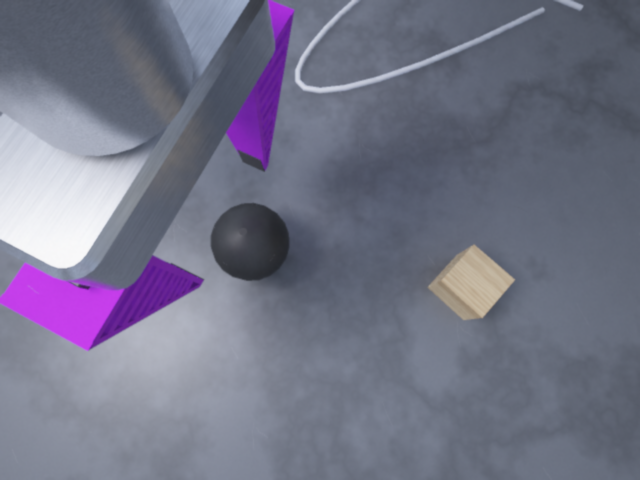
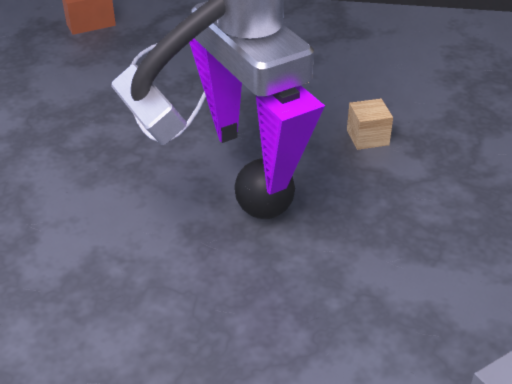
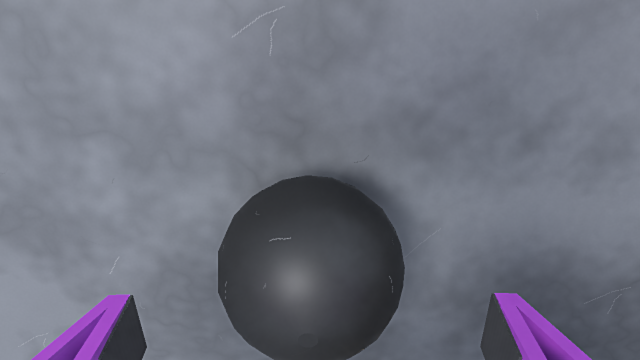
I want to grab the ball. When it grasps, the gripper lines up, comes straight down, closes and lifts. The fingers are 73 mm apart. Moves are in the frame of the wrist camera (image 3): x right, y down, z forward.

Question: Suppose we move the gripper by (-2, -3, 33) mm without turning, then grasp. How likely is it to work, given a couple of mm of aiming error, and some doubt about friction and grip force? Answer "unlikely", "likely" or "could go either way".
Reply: likely

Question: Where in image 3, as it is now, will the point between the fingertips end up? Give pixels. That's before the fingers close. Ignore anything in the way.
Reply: (305, 276)

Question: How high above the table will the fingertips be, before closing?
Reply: 28 mm

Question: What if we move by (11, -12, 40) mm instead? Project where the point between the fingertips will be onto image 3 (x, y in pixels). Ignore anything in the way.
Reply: (352, 241)

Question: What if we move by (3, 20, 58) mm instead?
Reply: (323, 331)

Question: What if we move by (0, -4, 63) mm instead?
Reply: (315, 254)
